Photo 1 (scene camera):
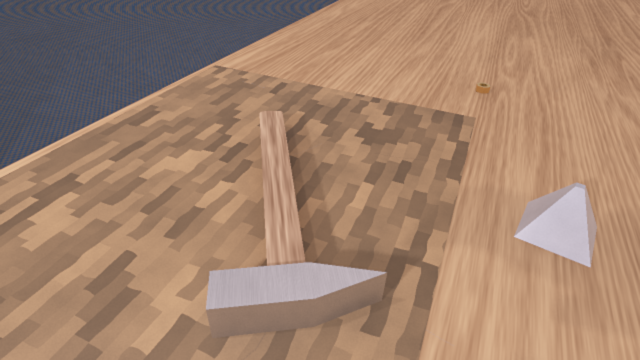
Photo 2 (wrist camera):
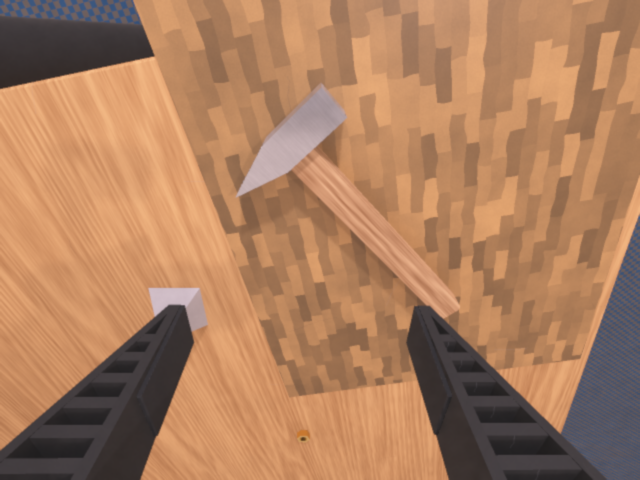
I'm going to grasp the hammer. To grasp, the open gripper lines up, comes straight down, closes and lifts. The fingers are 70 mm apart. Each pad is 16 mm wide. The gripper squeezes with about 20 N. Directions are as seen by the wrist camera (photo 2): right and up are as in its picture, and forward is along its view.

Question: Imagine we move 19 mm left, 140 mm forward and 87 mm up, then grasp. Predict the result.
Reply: It's held firmly, and lifts cleanly.

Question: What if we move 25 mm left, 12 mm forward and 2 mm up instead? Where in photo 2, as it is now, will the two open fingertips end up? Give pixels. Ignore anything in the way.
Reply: [132, 309] and [331, 310]

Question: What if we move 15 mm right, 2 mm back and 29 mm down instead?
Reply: [237, 416] and [459, 415]

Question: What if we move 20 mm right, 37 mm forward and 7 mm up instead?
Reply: [270, 286] and [433, 287]

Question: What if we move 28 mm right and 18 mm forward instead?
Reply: [285, 311] and [471, 312]
